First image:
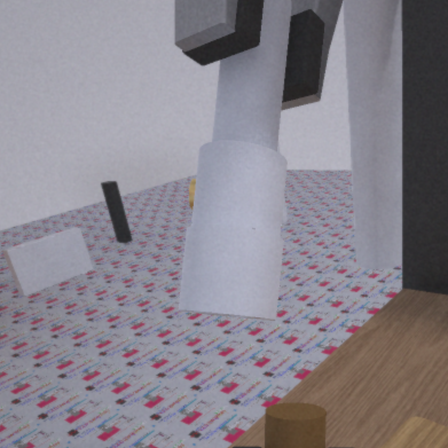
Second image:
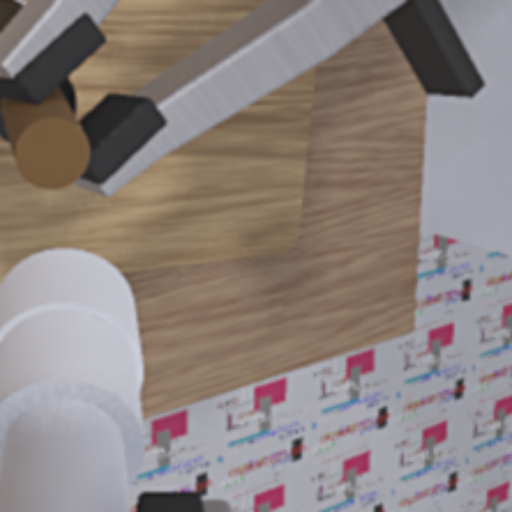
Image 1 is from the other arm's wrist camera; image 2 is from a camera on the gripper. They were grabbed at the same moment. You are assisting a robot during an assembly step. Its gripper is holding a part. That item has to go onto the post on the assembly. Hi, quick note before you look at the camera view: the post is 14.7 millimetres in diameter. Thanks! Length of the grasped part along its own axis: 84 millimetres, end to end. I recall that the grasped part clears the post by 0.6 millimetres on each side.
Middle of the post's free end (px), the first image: (295, 410)
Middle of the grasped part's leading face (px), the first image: (227, 316)
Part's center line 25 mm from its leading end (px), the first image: (237, 222)
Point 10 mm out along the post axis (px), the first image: (296, 369)
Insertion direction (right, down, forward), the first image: [-0.02, 0.99, 0.11]
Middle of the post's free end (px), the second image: (52, 154)
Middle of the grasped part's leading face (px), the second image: (64, 312)
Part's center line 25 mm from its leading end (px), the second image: (63, 385)
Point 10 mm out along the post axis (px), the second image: (59, 170)
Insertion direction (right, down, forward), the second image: [-0.14, -0.38, 0.92]
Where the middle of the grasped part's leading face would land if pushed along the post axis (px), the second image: (50, 264)
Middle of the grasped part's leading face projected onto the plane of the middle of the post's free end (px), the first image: (227, 393)
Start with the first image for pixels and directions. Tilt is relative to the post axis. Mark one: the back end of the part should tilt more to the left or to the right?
left
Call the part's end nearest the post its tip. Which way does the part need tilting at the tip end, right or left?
Right
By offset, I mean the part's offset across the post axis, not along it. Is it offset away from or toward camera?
Away
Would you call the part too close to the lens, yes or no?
No
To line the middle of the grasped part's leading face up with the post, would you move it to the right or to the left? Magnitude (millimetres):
17.4 mm right
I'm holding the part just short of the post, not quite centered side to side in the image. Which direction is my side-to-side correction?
Rightward.
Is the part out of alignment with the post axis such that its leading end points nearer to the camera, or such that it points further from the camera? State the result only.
Nearer
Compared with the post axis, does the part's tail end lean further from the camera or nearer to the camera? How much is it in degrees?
6 deg further
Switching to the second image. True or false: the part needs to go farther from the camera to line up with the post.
False
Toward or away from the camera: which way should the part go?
Toward the camera
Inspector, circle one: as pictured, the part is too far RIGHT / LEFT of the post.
Left
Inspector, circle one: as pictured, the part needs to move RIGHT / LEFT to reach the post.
Right
